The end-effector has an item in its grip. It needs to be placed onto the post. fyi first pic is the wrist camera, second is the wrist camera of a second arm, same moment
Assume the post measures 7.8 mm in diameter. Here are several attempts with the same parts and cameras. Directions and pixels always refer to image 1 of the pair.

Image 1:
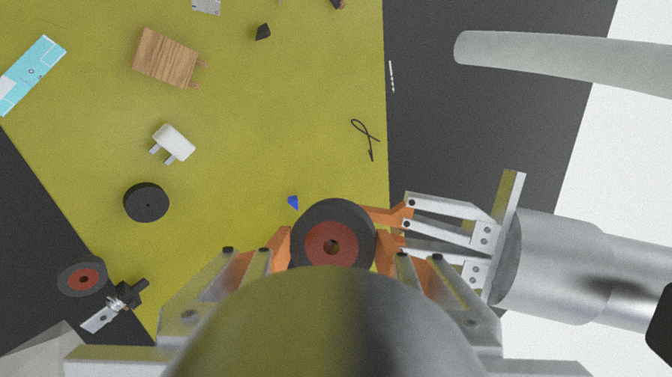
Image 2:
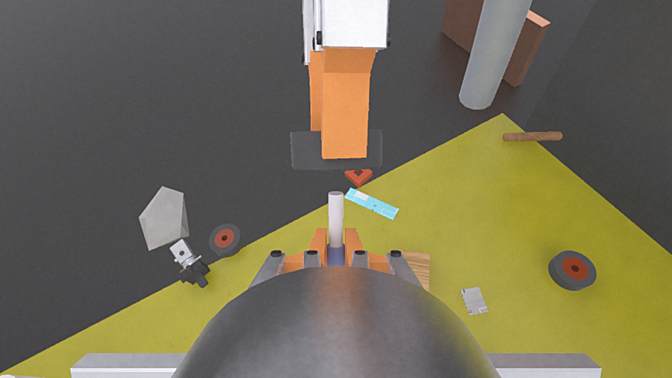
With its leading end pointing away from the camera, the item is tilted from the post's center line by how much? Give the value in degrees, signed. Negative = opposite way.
-1
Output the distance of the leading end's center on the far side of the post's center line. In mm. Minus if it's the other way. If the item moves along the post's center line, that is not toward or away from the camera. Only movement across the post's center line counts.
-1.3
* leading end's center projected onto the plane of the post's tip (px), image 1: (337, 229)

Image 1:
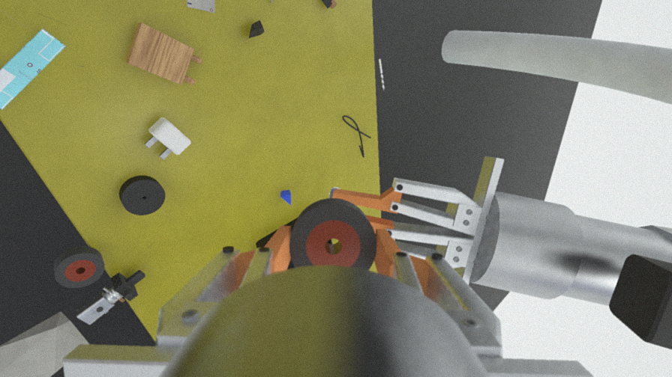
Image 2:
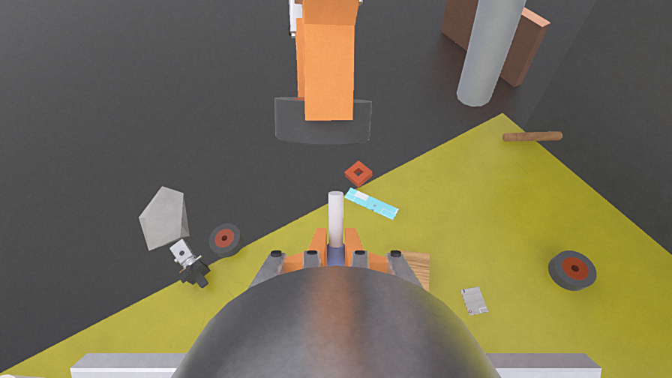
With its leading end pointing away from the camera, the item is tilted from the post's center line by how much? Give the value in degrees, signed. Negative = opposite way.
+2
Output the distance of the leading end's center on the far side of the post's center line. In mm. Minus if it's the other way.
+6.3
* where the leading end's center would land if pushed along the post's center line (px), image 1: (332, 223)
